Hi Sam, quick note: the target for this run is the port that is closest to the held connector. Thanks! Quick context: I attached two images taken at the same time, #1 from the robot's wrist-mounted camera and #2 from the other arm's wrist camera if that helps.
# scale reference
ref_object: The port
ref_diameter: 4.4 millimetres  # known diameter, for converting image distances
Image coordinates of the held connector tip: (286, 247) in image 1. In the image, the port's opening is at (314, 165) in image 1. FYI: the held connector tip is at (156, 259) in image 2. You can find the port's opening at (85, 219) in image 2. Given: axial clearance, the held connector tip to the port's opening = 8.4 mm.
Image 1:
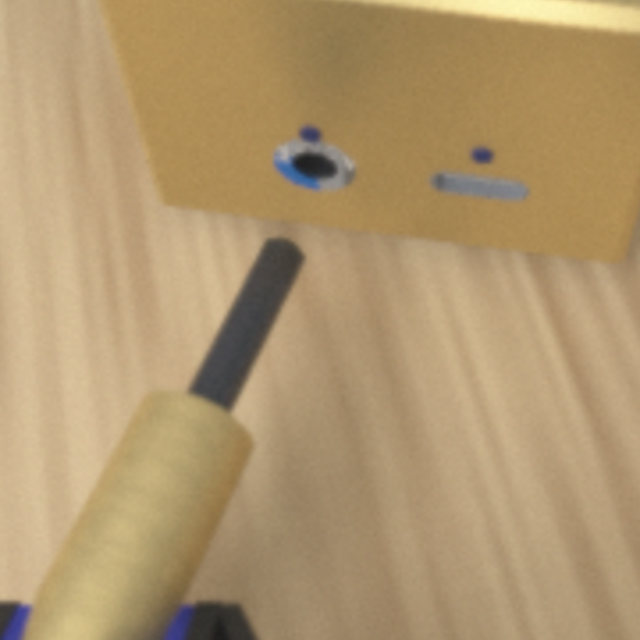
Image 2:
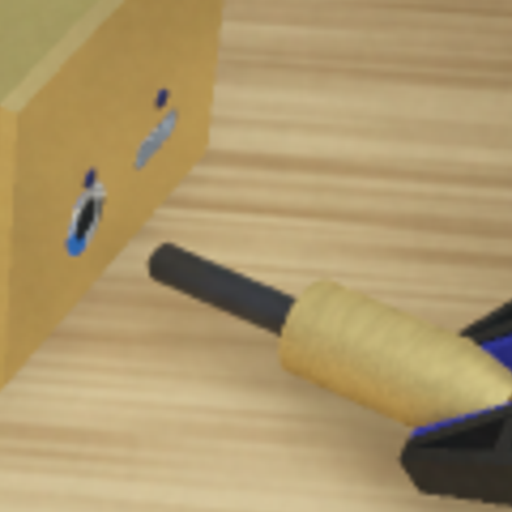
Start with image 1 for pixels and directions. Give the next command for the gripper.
Swing the held connector's rear end 11° to the right and 3° further from the camera, pivoting on its leading end. Move the held connector 0.7 mm to the right and 1.1 mm nearer to the camera. Then push it straight in.
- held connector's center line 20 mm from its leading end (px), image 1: (186, 447)
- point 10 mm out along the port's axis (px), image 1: (291, 259)
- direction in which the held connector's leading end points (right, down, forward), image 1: [0.31, -0.70, 0.64]
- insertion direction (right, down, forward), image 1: [0.14, -0.79, 0.60]
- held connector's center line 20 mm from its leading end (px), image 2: (325, 333)
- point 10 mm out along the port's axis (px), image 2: (175, 252)
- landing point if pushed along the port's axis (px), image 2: (80, 231)
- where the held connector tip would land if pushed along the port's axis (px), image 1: (306, 170)
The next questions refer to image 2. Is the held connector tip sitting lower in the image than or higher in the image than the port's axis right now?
lower
